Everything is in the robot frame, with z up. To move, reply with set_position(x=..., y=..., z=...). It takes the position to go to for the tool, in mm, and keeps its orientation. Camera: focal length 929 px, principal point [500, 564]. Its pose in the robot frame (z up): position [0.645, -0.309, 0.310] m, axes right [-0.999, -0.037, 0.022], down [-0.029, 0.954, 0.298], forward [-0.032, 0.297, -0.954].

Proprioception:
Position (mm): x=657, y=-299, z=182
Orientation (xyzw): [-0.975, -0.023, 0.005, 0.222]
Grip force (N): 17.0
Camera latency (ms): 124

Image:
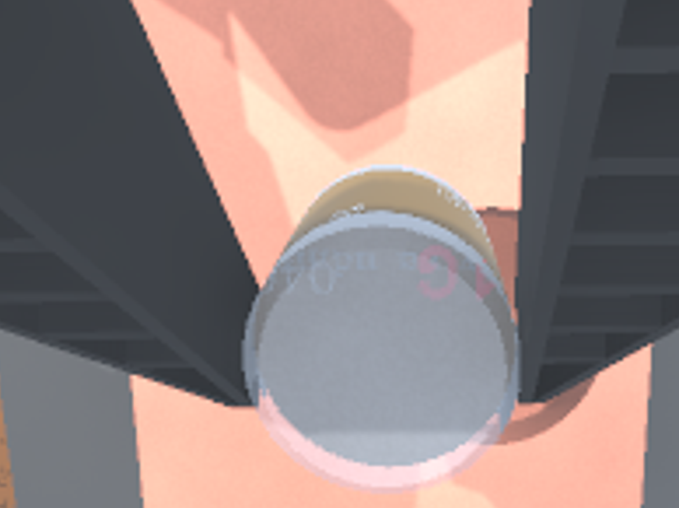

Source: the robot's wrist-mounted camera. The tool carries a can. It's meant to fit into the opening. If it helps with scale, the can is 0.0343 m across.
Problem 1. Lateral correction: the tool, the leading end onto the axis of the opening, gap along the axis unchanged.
set_position(x=640, y=-289, z=182)
